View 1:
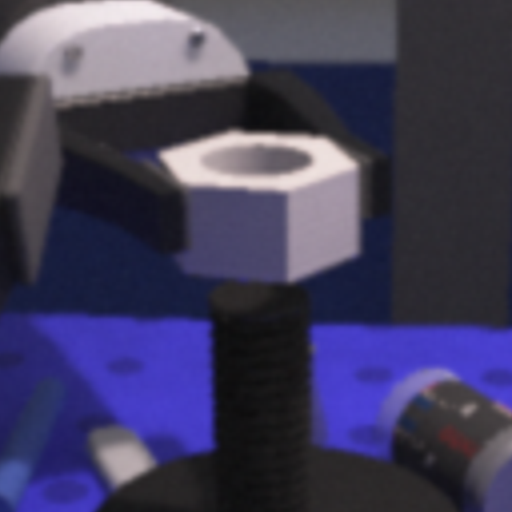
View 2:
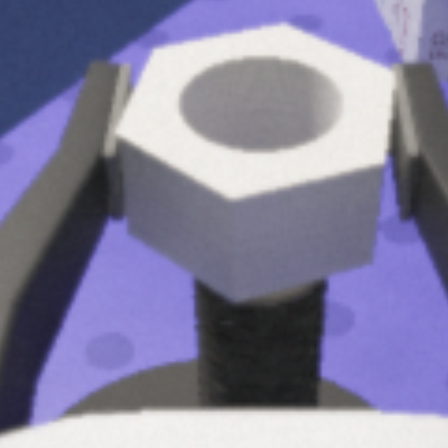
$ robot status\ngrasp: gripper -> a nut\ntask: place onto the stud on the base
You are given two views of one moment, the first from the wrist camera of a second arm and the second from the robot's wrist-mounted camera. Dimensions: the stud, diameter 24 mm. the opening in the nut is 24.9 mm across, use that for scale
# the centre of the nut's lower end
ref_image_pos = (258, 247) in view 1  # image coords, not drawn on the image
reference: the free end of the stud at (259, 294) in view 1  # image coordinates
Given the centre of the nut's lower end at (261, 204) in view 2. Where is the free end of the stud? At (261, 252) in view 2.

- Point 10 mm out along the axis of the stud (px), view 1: (258, 252)
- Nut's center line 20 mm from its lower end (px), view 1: (257, 161)
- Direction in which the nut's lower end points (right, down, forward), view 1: [0.00, 0.96, 0.28]
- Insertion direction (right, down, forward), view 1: [0.01, 0.96, 0.28]
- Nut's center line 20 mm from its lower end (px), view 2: (260, 103)
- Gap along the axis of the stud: 11.1 mm
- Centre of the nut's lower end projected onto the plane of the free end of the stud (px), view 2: (260, 253)
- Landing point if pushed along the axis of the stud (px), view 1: (259, 293)
